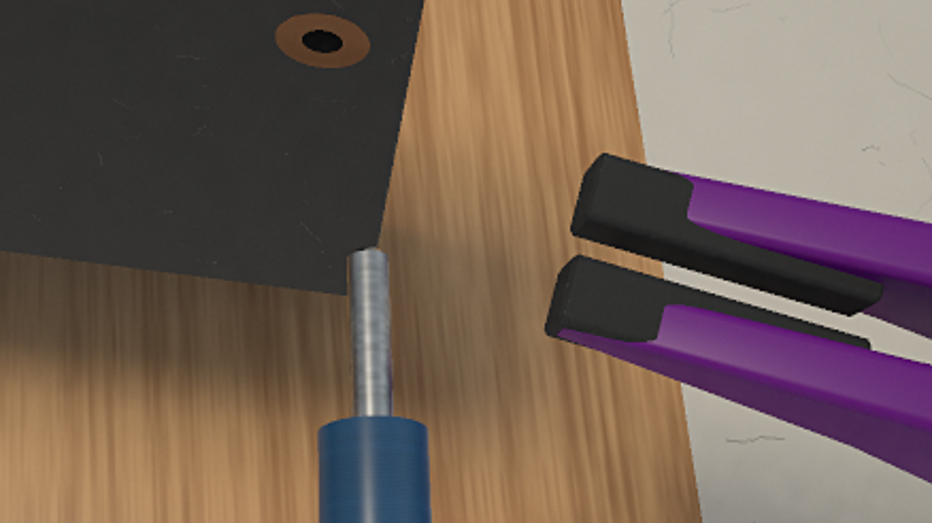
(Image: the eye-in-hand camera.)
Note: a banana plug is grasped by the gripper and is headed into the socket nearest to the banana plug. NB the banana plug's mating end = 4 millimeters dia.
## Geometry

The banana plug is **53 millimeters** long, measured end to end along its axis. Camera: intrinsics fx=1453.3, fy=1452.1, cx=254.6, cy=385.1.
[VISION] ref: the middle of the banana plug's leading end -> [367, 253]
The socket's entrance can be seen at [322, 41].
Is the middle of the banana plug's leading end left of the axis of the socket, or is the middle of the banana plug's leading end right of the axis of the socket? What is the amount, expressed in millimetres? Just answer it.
Right, 7.2 mm
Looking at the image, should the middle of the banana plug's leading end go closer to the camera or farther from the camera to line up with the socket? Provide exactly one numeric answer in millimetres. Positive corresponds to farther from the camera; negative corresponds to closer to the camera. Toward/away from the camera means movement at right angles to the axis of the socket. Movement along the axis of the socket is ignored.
0.3
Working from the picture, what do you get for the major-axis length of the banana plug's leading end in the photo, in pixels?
29 px
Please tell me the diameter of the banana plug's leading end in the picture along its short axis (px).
12 px
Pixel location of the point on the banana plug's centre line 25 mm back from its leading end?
[374, 506]
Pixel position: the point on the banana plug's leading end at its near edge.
[368, 247]
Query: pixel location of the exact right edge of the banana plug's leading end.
[382, 253]
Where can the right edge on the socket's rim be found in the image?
[342, 44]
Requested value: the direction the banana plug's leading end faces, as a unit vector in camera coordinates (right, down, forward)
[0.00, -0.94, 0.33]
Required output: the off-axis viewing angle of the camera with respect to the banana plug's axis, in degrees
65.6 degrees
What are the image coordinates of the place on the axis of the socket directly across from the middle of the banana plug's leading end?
[292, 244]
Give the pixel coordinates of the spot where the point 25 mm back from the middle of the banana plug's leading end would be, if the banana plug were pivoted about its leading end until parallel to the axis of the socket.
[335, 504]
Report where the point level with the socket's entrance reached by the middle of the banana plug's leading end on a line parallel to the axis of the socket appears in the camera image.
[393, 49]
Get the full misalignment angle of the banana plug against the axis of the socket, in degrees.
8.1 degrees
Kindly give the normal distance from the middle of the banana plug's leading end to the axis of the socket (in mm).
7.2 mm
